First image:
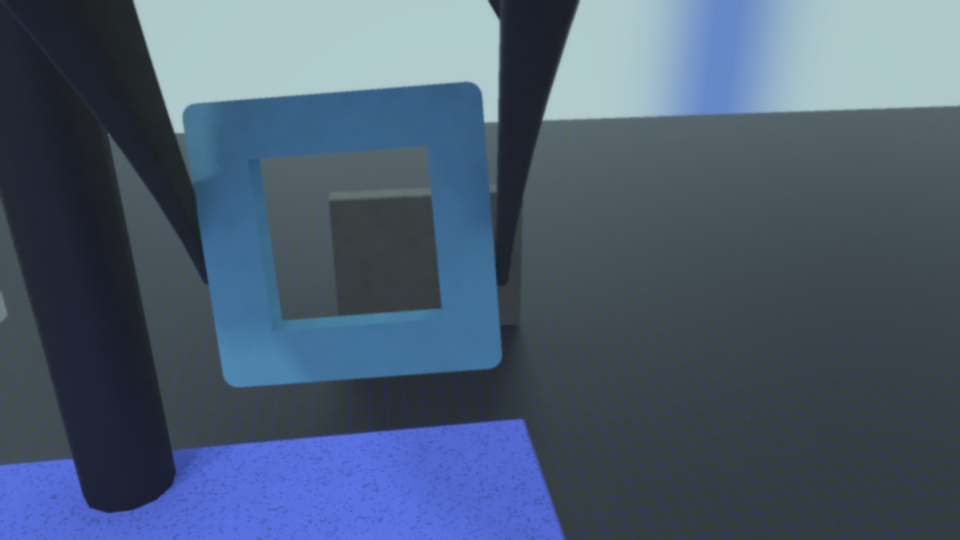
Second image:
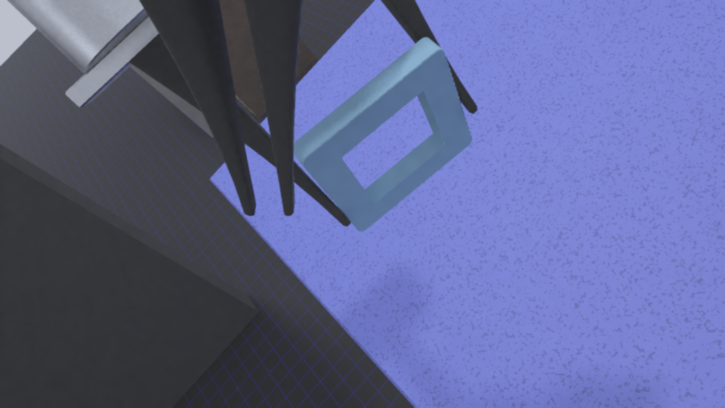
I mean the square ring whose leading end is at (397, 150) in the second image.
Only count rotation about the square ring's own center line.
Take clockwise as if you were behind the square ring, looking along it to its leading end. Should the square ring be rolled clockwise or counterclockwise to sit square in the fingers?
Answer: clockwise
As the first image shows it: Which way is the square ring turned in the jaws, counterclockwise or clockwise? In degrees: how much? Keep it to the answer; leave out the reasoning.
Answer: counterclockwise, 4 degrees
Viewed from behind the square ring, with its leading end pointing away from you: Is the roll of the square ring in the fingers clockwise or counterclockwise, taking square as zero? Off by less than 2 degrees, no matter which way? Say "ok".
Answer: counterclockwise
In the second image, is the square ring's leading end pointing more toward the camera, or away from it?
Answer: toward
